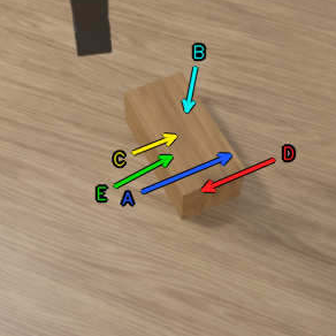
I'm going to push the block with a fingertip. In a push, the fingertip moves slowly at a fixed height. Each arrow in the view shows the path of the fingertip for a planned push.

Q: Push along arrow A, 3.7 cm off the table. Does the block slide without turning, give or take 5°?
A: No
